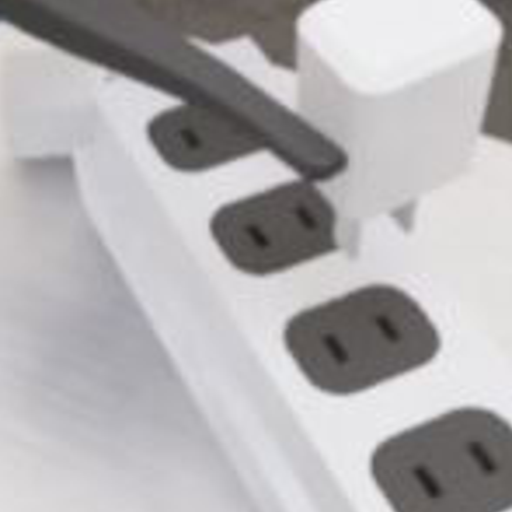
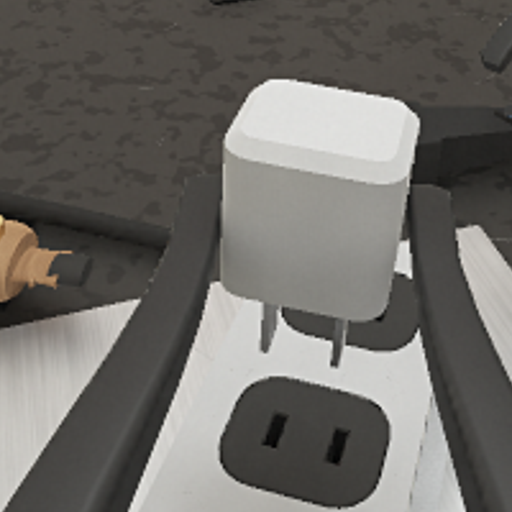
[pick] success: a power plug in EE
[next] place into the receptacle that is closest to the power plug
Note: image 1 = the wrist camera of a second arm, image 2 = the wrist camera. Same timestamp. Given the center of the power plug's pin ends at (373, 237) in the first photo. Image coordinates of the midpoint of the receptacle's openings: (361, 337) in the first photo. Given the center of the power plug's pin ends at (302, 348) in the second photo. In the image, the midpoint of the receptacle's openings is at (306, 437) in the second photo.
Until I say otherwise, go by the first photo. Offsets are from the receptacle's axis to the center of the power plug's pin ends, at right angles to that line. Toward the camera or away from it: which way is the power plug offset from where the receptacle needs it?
Away

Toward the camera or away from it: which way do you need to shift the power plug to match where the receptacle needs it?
Toward

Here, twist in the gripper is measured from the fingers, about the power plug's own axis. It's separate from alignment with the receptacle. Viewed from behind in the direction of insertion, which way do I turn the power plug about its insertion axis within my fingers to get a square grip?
Anticlockwise

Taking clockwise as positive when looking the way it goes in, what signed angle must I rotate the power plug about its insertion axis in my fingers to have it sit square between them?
-10°
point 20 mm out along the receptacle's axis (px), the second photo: (310, 369)

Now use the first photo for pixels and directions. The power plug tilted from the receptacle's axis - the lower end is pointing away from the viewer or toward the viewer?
away

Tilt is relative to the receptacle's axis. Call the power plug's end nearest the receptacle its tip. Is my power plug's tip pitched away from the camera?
Yes.
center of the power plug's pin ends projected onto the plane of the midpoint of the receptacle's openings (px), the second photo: (297, 443)
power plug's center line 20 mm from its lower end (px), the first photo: (383, 158)
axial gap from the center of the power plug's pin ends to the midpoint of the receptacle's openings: 27.2 mm
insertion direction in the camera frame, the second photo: [-0.07, 0.84, 0.53]
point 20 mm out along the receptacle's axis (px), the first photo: (369, 271)
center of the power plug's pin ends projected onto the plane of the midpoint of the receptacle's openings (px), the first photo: (362, 330)
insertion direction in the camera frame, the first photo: [0.02, 0.53, 0.85]

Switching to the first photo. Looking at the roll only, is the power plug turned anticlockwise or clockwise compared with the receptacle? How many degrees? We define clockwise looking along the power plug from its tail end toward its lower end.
4 degrees anticlockwise

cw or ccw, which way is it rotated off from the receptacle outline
ccw

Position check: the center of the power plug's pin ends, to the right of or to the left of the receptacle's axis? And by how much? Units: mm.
0.0 mm

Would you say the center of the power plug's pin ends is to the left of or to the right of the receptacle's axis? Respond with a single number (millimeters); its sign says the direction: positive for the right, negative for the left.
0.0
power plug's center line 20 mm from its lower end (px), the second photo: (311, 263)

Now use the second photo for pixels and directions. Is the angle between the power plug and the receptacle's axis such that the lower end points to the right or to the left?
left

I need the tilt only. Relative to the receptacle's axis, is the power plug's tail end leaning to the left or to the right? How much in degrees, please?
2 degrees right
